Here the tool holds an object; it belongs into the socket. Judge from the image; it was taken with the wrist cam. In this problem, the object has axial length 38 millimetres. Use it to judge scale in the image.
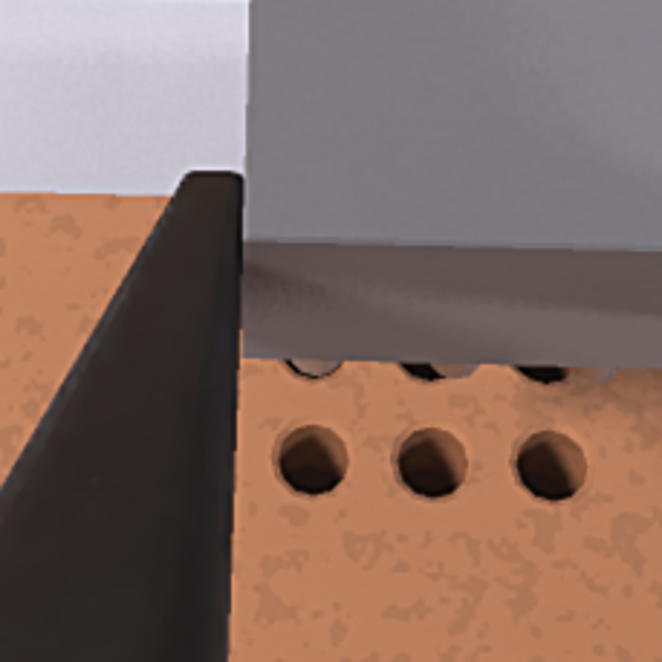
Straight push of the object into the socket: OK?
Yes. It's lined up and straight, so guide it straight in.

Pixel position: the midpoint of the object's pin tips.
(452, 287)

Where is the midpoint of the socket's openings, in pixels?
(431, 401)

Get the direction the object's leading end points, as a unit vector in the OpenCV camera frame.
[-0.02, 0.56, 0.83]

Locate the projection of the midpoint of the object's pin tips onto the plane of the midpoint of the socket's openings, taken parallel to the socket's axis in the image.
(422, 405)

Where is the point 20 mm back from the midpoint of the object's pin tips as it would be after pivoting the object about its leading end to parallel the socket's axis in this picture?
(476, 190)

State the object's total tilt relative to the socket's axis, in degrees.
0.0
